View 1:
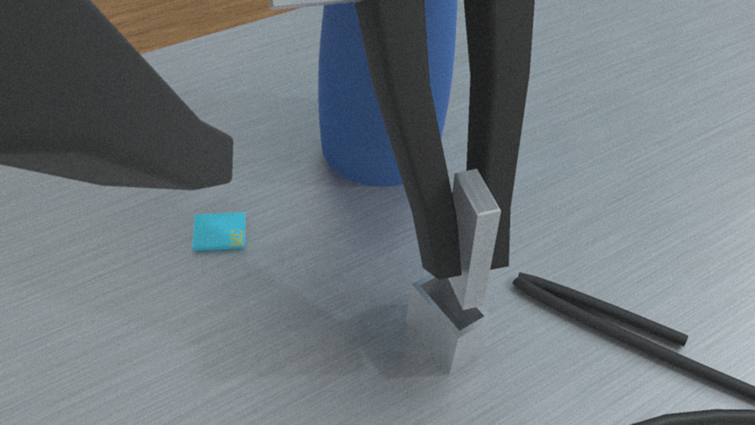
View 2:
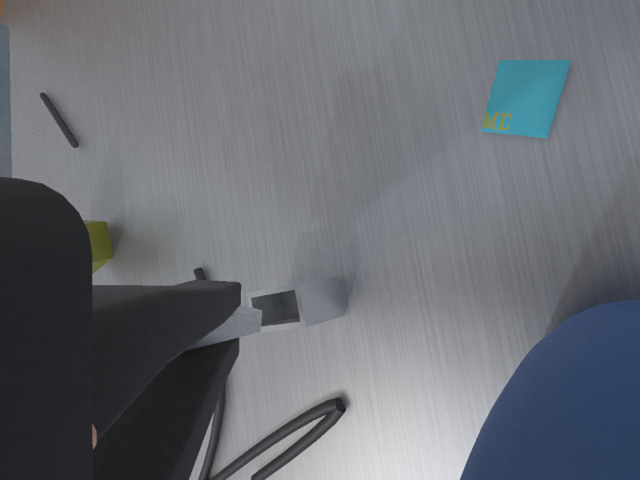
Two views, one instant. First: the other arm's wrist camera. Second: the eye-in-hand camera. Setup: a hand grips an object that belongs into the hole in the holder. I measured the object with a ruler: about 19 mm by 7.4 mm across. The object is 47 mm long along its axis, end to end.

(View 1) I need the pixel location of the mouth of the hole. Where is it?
(451, 300)
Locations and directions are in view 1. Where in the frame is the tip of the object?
(462, 287)
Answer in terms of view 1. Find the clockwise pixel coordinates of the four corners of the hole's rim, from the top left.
(419, 285), (444, 272), (484, 316), (459, 330)
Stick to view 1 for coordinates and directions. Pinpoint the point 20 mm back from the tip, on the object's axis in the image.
(468, 249)
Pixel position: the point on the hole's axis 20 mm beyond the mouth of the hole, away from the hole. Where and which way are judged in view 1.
(459, 266)
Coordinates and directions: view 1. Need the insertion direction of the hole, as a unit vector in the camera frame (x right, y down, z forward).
[-0.06, 0.67, 0.74]
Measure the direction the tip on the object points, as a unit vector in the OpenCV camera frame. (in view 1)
[-0.01, 0.70, 0.72]
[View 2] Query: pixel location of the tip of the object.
(242, 315)
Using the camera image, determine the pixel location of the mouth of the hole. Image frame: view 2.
(274, 309)
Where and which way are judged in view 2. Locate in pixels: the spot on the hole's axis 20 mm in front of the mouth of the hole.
(232, 318)
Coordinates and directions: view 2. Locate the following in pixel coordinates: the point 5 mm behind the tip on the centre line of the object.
(232, 317)
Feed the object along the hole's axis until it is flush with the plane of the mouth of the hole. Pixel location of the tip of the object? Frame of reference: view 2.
(267, 309)
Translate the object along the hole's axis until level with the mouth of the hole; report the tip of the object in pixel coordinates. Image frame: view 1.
(457, 308)
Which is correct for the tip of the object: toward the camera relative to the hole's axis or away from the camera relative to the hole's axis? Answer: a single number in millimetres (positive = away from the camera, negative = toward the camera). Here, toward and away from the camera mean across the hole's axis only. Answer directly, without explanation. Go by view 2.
3.7
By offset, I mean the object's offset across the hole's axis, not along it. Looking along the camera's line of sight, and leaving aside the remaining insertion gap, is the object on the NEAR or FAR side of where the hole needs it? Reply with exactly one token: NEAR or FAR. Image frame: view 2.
FAR
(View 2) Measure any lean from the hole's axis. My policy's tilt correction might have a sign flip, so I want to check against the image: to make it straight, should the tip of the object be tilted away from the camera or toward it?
The tip should be tilted toward the camera.
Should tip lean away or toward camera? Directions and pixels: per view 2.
toward
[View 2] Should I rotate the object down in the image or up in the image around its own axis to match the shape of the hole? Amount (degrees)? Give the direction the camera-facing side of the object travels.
18 degrees up
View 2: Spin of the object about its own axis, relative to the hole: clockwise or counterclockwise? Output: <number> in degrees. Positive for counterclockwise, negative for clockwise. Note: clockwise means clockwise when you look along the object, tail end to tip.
-18
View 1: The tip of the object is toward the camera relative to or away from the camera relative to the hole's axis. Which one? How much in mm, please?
2.5 mm toward
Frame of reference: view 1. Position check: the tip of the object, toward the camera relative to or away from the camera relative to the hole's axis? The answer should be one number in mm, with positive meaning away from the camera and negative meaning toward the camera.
-2.5
